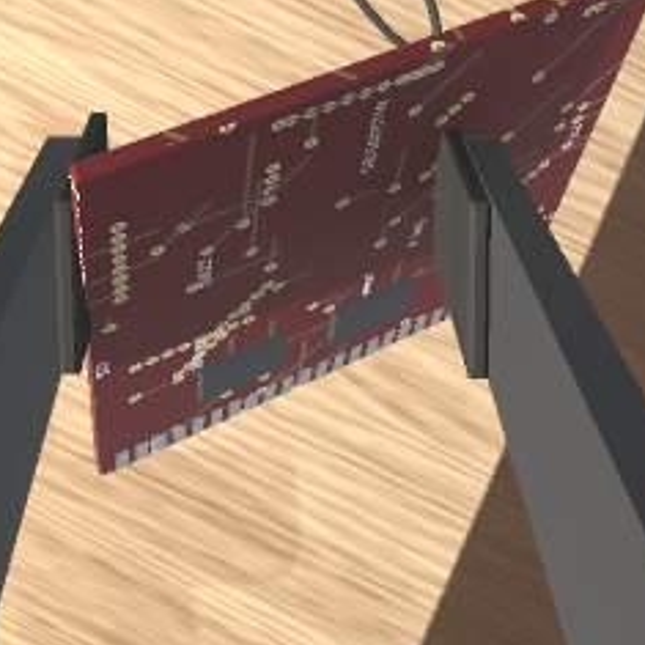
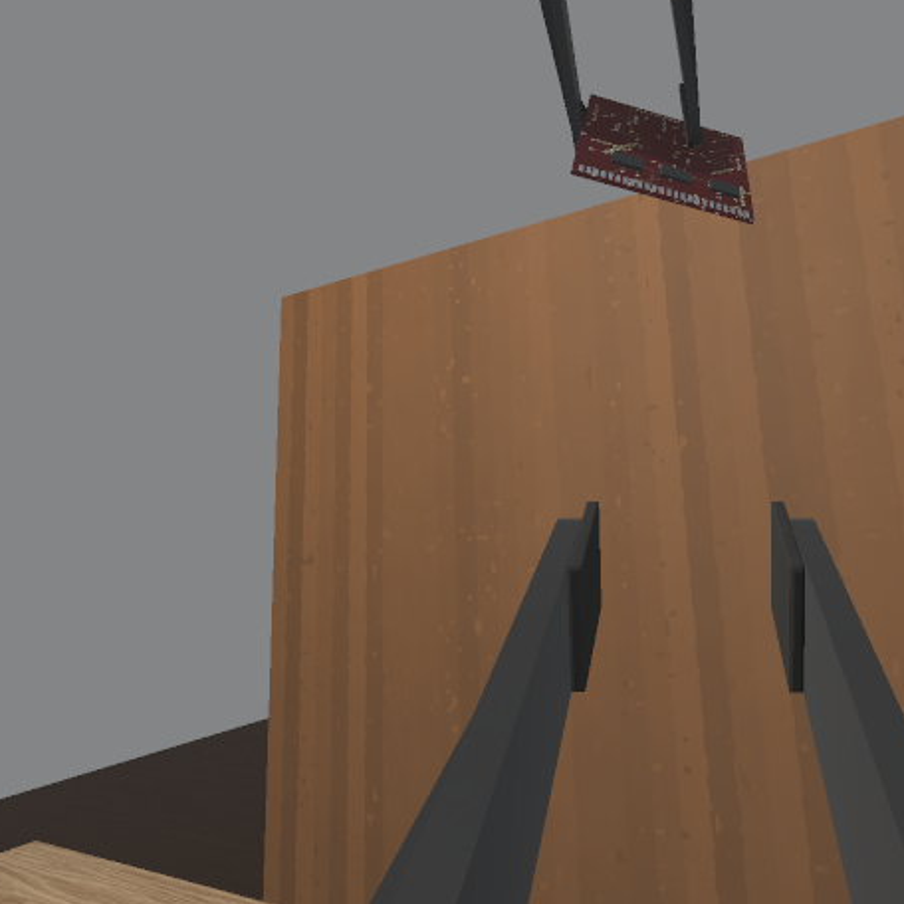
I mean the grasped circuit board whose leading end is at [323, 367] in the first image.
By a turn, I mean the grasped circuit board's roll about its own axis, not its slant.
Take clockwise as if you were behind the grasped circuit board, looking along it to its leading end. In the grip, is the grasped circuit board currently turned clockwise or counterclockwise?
Counterclockwise
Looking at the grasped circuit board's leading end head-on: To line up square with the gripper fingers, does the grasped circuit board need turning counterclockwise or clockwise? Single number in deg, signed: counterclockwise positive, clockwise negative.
25
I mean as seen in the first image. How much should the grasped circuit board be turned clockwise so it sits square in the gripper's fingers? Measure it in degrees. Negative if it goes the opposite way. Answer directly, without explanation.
25
